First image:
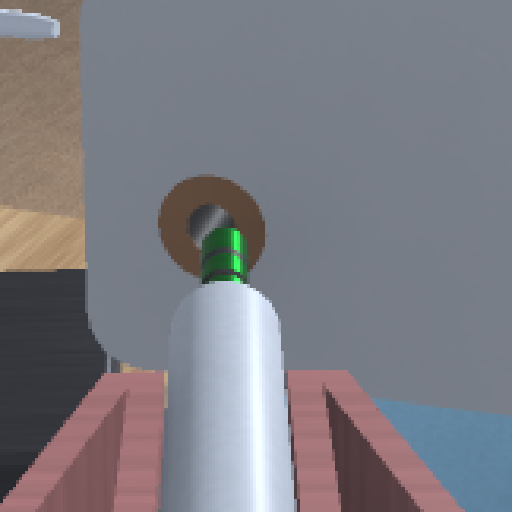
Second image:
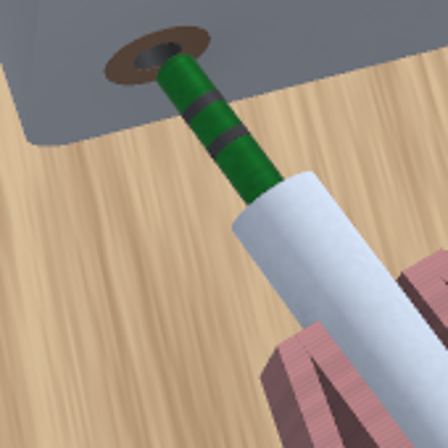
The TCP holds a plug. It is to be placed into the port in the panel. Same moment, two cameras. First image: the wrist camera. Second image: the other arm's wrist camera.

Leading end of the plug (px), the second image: (170, 63)
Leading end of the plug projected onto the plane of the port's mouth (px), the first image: (225, 242)
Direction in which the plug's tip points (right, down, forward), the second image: [-0.50, -0.80, 0.33]

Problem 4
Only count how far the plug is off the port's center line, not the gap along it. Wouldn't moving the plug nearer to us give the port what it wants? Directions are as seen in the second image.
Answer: Yes
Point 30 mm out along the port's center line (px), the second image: (288, 408)
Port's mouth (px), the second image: (157, 55)

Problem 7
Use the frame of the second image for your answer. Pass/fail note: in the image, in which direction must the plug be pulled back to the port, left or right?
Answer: Left

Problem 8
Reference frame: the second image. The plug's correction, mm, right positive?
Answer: -1 mm
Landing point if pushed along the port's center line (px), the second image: (168, 58)
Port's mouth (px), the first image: (211, 228)
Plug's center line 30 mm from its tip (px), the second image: (398, 372)
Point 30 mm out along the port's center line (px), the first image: (76, 439)
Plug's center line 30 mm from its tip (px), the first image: (226, 468)
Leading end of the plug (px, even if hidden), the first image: (224, 245)

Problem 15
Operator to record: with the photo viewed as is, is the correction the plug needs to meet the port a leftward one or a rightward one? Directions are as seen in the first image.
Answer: Leftward
